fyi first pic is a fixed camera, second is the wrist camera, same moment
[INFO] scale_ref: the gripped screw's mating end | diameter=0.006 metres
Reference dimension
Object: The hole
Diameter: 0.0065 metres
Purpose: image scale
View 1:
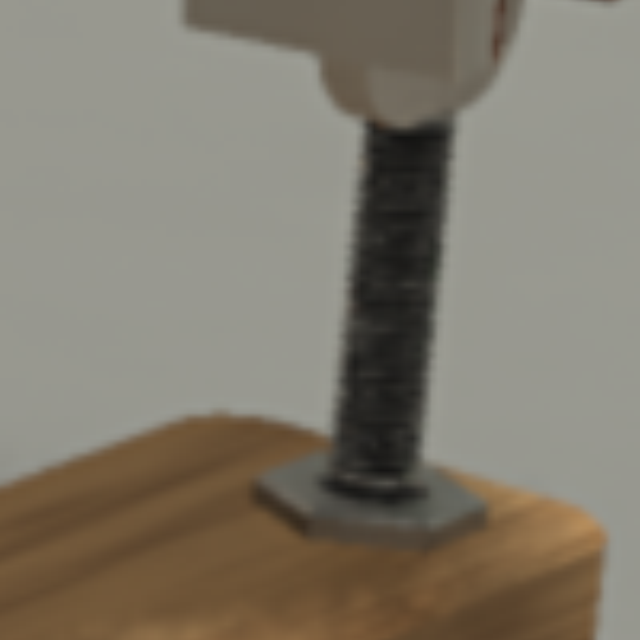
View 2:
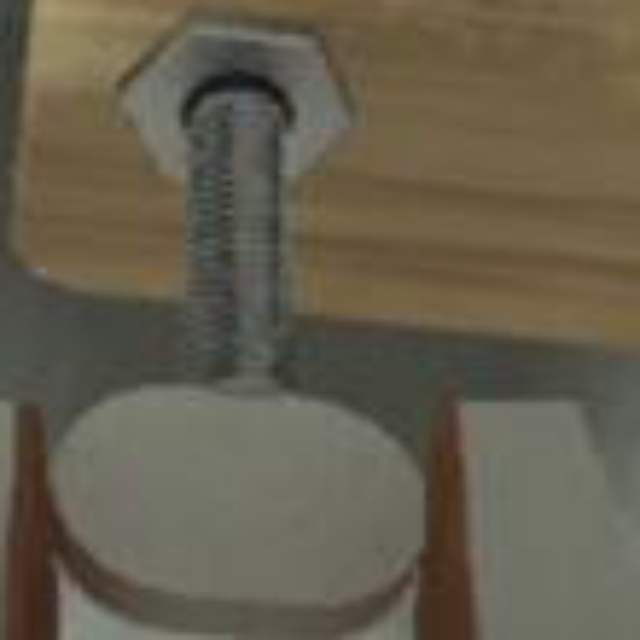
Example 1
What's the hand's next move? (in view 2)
It's lined up and straight, so push it straight in.
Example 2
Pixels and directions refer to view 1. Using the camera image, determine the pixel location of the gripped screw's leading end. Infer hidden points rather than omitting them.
x=372, y=472
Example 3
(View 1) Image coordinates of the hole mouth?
x=371, y=485
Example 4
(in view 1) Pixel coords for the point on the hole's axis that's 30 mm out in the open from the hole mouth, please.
x=420, y=16
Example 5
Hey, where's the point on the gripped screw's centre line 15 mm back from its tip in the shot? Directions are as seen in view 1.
x=397, y=239
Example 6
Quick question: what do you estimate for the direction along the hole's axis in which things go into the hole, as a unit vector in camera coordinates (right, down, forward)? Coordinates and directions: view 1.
[-0.09, 0.98, 0.17]
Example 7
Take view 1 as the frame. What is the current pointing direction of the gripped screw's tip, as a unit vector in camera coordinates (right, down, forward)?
[-0.09, 0.98, 0.17]
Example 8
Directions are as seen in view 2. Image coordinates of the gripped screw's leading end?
x=237, y=124
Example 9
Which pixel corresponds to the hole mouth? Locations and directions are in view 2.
x=237, y=115
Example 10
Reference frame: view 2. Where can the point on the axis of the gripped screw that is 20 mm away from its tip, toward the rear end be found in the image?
x=237, y=371
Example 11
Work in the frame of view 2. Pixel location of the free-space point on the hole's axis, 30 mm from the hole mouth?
x=238, y=504
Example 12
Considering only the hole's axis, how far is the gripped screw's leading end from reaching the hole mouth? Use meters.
0.0008 m
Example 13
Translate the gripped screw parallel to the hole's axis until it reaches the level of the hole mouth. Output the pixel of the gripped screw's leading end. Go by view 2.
x=237, y=115
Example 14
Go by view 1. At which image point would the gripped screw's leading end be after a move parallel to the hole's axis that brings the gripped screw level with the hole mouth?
x=371, y=485
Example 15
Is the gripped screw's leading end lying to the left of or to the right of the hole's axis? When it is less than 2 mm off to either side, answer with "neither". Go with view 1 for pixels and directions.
neither
